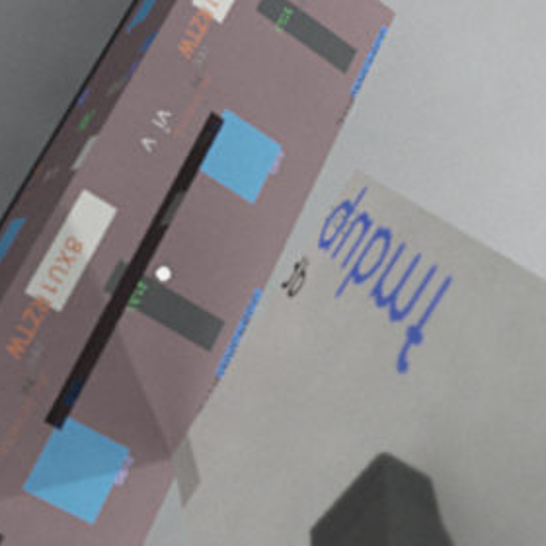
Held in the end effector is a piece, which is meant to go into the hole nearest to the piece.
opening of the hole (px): [140, 260]
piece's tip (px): [266, 312]
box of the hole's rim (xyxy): [43, 110, 225, 431]
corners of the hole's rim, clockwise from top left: [211, 110], [225, 120], [60, 431], [43, 421]
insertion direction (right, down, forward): [-0.43, 0.17, 0.88]
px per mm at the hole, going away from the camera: 5.9
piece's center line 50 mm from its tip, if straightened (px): [461, 330]
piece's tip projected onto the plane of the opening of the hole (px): [241, 310]
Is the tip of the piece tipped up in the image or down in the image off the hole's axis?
up
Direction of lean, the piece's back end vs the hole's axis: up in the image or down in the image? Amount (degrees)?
down, 16°
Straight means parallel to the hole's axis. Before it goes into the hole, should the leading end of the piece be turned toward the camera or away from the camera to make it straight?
toward
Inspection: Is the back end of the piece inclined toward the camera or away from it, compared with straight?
The back end is inclined 14° toward the camera.
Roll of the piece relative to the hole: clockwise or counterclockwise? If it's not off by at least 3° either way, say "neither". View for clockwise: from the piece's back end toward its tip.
neither
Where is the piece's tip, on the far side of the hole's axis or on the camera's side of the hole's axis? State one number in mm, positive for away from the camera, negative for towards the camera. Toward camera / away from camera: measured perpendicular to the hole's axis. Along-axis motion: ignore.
18.3
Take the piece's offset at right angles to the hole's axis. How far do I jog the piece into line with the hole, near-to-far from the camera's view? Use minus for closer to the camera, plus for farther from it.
-18.3 mm
